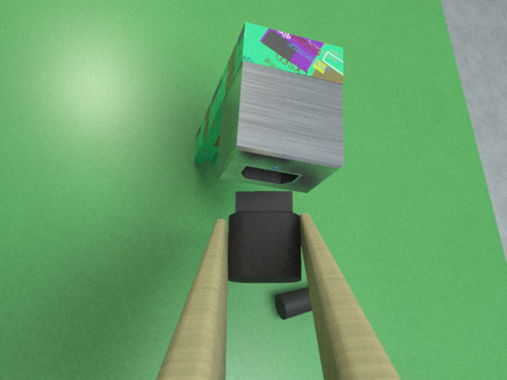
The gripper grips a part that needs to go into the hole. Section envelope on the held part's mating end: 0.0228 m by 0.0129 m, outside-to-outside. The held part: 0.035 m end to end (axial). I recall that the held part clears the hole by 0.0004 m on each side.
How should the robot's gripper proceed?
Tilt the part's rear end 3° left, pivoting on its tip. Twist it 20° clockwise, as seen from its rear end. Shift the part 1.2 mm right and 0.6 mm farther from the camera. Then push it straight in.
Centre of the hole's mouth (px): [268, 176]
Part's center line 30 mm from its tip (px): [264, 268]
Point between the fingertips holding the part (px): [263, 228]
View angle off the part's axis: 70°
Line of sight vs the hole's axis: 68°
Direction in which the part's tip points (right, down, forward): [0.01, -0.94, 0.35]
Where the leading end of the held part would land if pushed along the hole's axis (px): [265, 175]
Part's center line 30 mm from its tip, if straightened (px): [260, 268]
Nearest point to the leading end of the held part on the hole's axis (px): [267, 196]
